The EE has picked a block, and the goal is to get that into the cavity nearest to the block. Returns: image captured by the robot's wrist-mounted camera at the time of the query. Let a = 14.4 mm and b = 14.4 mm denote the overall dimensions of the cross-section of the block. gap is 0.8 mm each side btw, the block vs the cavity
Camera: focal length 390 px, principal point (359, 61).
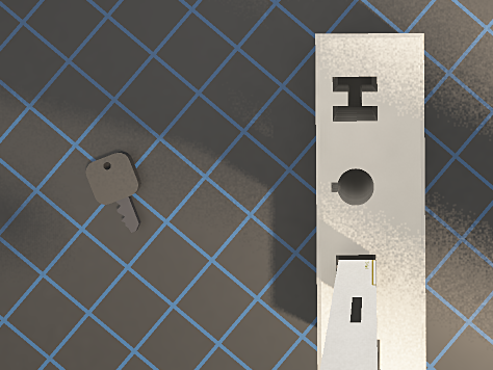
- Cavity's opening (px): (356, 275)
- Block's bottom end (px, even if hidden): (357, 277)
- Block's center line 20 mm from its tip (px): (355, 310)
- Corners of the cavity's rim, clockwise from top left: (335, 255), (376, 254), (376, 294), (336, 295)
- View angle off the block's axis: 29.2°
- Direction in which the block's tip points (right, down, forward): [0.03, 0.00, 1.00]
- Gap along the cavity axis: 3 mm
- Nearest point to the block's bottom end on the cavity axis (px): (356, 278)
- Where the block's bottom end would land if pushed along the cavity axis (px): (357, 273)
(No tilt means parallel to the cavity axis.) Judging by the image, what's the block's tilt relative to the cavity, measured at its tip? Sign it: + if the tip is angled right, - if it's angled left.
2.5°
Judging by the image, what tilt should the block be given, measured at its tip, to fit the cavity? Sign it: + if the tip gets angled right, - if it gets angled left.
-2.5°
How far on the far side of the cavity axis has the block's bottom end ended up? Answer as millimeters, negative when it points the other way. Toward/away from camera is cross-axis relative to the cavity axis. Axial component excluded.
-1
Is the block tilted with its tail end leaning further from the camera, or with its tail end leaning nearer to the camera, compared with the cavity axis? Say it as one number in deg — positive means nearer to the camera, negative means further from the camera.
-0.2
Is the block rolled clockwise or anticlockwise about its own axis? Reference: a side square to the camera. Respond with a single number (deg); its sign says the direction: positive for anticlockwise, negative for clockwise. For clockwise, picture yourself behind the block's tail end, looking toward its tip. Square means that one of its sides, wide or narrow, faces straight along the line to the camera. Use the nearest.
4.7
